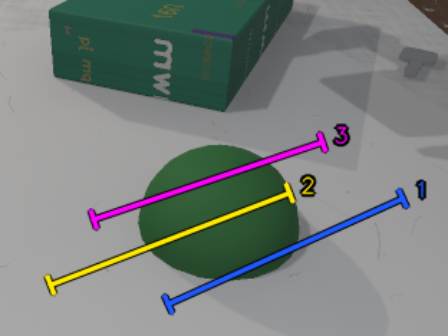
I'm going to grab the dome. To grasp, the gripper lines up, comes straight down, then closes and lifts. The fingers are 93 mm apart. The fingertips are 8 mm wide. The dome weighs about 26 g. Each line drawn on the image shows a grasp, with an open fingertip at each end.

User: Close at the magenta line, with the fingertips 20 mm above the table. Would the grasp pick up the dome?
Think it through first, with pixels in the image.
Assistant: Open fingertips: (93, 219) and (322, 142)
Way in: clear.
The fingers overlap it by 8 mm from their tips.
They meet a corner or a slope.
That's too steep for friction to hold.
Answer: No
